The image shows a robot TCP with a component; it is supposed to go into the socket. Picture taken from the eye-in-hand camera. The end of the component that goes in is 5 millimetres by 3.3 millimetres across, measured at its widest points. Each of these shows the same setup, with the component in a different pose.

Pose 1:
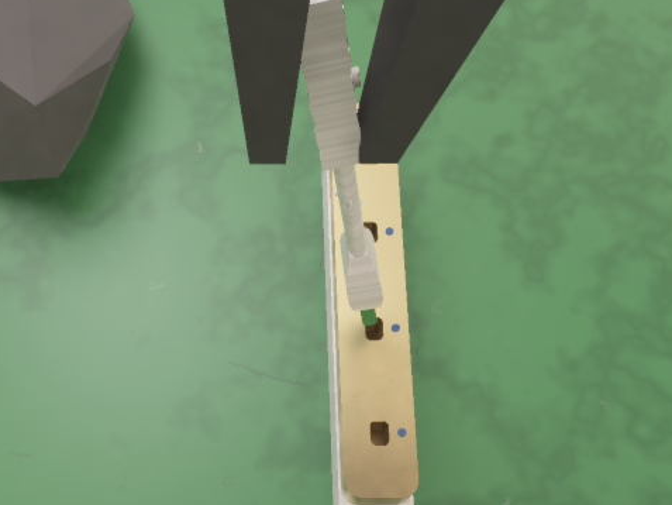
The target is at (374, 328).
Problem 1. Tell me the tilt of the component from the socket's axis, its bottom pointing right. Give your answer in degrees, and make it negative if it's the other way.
12
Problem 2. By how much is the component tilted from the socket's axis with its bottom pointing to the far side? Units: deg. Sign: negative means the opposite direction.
-5
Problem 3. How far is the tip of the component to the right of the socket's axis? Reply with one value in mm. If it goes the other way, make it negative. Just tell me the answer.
-1.9
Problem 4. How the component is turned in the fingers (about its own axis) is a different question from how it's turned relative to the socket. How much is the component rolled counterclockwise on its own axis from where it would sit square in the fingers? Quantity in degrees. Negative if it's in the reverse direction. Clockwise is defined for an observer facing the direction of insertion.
3
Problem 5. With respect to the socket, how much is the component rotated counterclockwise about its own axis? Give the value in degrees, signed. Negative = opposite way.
5

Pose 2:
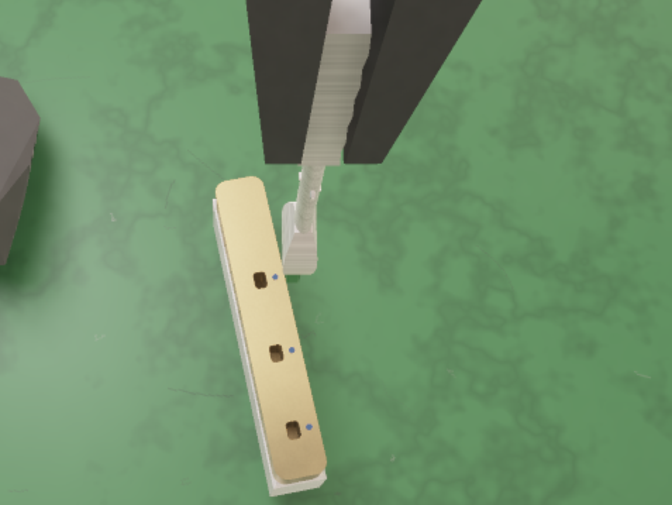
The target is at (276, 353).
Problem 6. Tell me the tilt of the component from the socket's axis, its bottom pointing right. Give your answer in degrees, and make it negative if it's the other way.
0
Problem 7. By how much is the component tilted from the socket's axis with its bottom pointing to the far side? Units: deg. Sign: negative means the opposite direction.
0
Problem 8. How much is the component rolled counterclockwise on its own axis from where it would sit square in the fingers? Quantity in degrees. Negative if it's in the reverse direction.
0
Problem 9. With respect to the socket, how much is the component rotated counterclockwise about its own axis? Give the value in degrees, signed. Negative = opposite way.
-11

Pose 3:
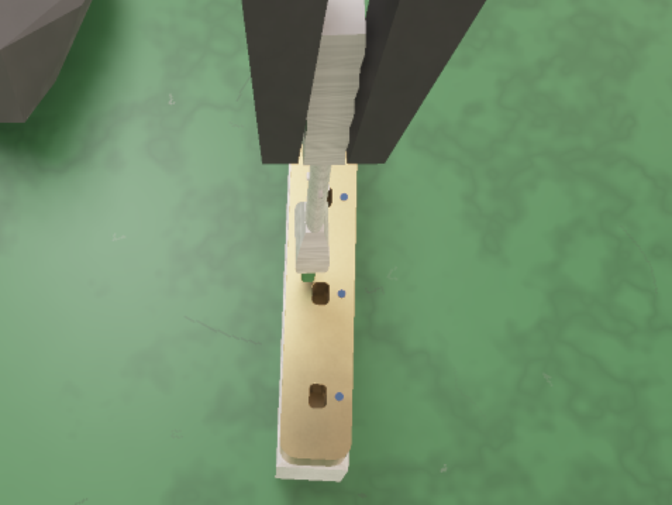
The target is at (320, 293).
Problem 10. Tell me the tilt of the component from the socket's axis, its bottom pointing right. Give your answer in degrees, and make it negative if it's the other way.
0
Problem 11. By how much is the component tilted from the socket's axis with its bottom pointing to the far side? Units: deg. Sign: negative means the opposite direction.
0
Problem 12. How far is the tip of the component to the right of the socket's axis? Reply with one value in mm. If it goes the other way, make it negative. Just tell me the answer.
-3.8
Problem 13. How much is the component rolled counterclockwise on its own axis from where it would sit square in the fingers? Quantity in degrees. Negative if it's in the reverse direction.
0
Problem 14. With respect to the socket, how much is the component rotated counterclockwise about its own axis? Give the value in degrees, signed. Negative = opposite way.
3

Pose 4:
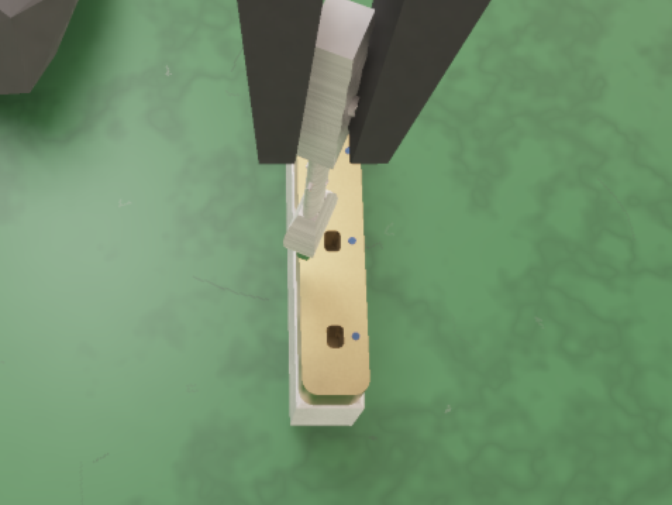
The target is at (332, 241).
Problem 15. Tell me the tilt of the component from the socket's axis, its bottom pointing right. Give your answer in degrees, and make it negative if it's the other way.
1
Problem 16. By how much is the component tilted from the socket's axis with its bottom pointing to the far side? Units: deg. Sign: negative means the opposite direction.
6
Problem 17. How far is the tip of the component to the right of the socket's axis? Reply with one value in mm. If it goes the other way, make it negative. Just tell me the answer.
-5.6
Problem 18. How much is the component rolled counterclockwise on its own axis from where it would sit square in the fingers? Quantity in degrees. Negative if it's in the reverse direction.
-23
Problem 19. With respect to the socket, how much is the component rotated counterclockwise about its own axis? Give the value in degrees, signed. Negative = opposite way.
-24

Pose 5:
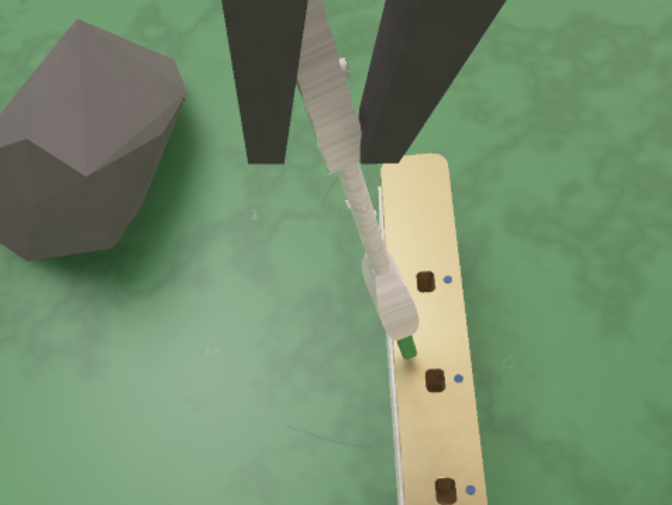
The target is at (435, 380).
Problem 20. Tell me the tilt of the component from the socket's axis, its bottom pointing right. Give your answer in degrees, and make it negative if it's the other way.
13
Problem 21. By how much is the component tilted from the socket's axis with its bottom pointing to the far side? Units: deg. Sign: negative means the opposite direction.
-9
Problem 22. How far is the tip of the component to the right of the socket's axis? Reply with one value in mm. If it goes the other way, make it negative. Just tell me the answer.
-6.3
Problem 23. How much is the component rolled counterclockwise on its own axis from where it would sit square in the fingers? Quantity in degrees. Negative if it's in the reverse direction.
11
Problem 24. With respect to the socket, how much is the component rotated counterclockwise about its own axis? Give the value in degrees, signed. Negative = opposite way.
15

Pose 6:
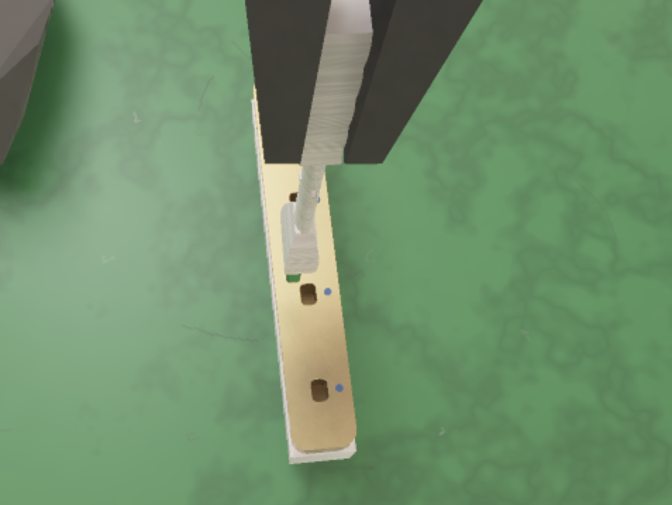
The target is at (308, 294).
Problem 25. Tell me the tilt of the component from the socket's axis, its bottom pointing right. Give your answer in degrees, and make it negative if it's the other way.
-3
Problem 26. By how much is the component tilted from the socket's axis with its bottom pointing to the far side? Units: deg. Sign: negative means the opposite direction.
-5
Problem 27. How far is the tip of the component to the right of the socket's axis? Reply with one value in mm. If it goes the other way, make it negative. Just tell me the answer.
-4.3
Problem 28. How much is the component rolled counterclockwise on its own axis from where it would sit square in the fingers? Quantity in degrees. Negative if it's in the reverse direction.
3
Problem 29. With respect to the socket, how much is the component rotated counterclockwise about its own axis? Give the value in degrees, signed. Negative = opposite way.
-2

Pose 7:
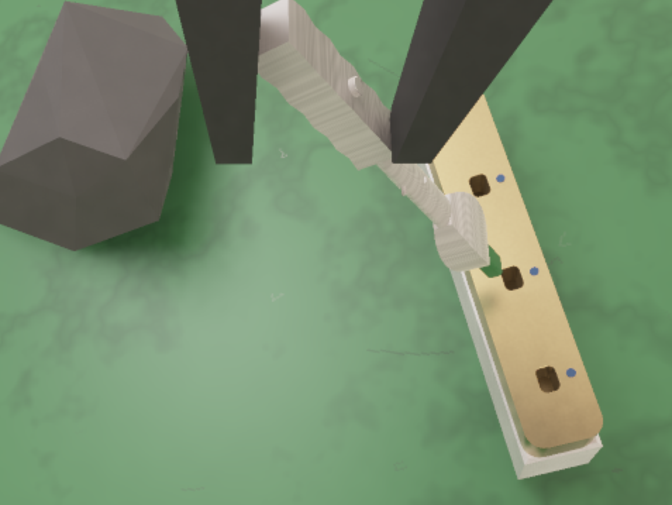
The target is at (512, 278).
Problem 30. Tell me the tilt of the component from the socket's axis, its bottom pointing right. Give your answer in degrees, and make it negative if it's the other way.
21
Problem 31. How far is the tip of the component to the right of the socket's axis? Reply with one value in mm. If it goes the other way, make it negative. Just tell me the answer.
-4.1
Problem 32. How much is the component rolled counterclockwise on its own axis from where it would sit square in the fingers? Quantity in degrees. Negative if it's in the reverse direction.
-1
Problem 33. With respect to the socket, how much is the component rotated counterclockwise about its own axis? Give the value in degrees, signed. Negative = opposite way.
-12

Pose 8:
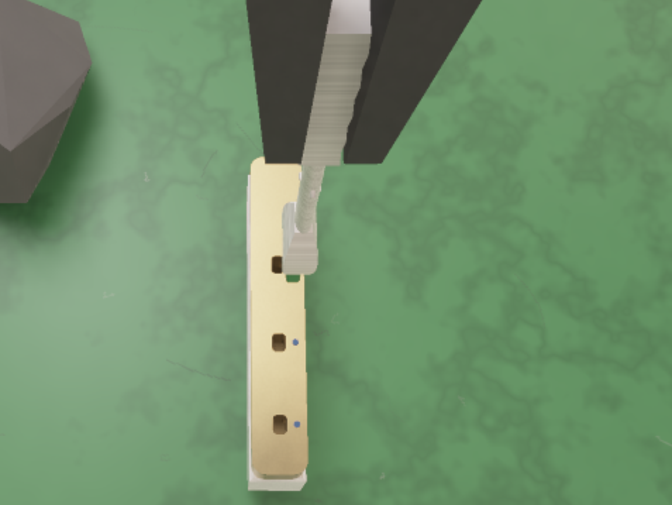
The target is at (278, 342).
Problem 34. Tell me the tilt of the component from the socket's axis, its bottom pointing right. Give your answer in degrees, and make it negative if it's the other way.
0
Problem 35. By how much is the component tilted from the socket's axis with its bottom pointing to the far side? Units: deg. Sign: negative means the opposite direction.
0
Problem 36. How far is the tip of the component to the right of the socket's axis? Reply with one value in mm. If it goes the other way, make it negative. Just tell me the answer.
0.0
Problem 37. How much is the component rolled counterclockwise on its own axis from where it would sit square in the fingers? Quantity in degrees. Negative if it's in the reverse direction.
0
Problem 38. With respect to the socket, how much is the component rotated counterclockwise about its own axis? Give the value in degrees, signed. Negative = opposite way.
0
